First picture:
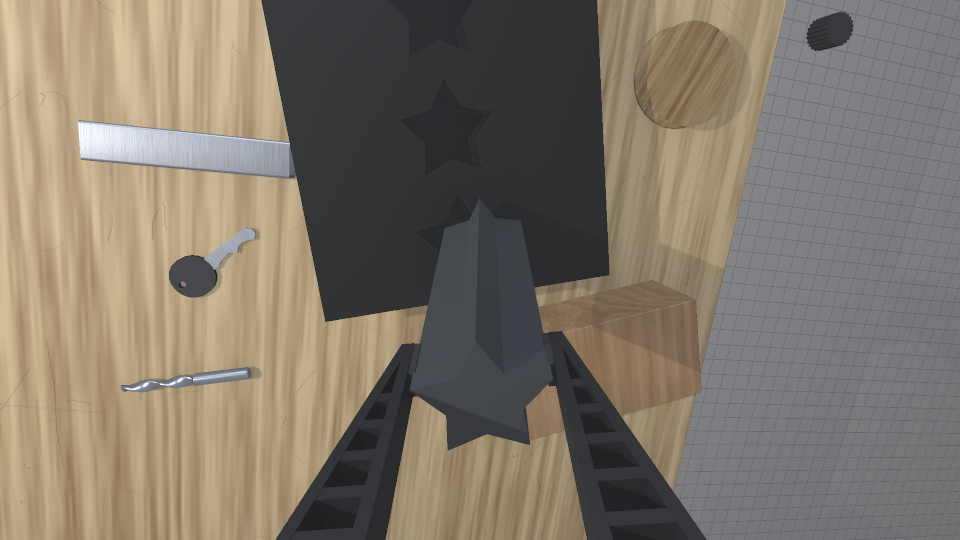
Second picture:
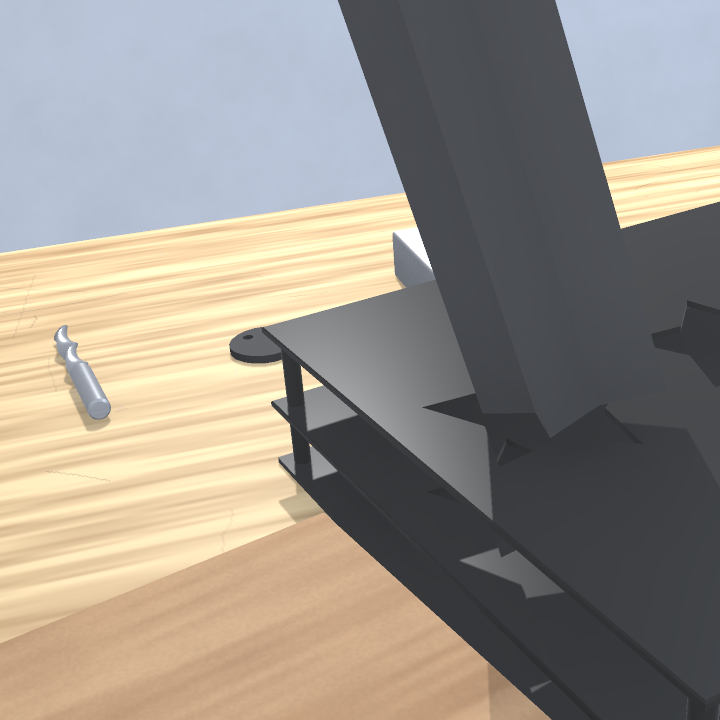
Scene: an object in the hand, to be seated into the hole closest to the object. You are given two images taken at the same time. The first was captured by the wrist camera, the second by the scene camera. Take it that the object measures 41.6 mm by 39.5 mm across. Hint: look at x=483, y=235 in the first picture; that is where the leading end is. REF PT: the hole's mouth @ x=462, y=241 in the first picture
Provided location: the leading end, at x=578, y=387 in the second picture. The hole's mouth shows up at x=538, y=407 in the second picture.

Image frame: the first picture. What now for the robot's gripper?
Swing the object's back end 11 deg to the right and 12 deg toward the top of the picture, pivoting on its leading end. Move the object 10 mm to the left and 4 mm toward the bottom of the picture. Then slide it straight in.
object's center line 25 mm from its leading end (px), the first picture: x=483, y=253
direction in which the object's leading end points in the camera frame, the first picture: [0.01, -0.42, 0.91]
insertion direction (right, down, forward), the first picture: [-0.19, -0.22, 0.96]
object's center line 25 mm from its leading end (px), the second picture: x=545, y=283
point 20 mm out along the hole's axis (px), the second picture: x=538, y=327
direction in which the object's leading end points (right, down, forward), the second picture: [0.34, 0.89, 0.31]
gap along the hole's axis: 9 mm
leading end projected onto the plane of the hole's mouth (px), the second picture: x=578, y=423
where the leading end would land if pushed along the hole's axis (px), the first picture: x=480, y=233
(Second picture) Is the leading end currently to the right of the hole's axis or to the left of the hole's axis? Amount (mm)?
9 mm right
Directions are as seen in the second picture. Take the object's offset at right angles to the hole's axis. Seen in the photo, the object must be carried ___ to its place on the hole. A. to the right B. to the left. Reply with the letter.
B
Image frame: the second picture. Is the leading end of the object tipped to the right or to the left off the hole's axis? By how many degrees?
16 deg right
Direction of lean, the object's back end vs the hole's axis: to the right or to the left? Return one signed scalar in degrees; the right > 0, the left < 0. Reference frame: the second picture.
-16
